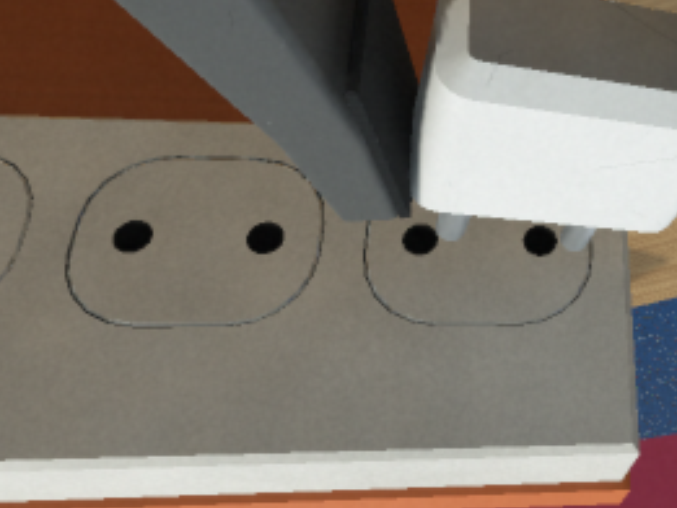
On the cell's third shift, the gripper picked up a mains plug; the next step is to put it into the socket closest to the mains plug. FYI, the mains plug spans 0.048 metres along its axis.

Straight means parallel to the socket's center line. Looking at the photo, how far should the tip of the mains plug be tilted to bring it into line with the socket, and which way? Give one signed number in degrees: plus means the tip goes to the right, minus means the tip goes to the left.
12°

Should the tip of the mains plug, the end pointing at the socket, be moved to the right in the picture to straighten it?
Yes

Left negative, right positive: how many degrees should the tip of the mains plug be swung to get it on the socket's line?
12°

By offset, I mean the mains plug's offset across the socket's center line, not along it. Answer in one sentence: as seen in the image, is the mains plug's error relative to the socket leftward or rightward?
Its error is rightward.

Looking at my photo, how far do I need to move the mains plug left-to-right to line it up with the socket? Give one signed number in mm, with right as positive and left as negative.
-4.9 mm

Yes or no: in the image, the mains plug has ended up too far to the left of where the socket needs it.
No

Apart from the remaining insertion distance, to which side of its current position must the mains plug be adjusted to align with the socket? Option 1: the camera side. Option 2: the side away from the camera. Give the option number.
2

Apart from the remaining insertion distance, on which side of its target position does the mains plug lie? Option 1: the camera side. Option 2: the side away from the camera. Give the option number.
1

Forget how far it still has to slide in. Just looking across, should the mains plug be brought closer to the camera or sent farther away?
farther away
